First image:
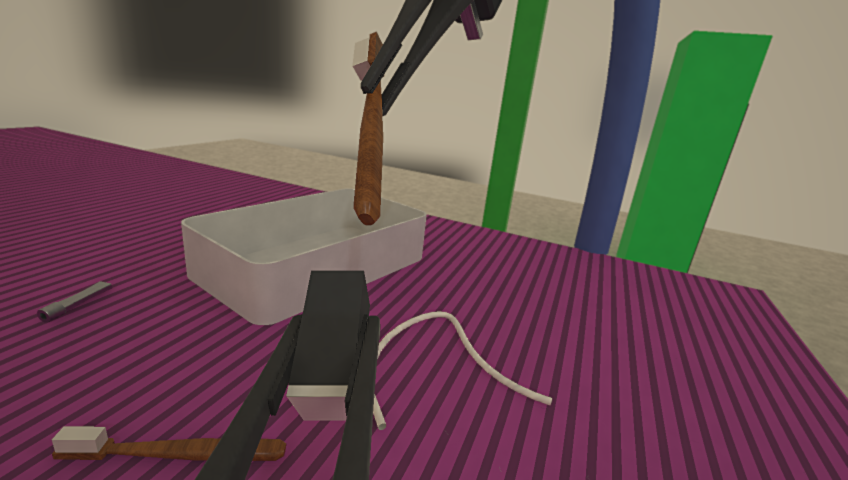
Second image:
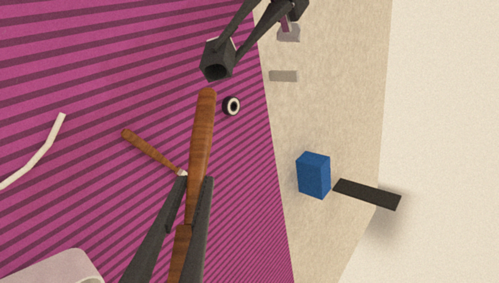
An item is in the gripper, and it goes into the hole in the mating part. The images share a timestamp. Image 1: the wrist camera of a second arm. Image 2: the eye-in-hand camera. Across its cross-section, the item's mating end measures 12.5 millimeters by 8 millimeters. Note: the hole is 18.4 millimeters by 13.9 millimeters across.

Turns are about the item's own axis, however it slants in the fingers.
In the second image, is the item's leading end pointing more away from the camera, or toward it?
Away
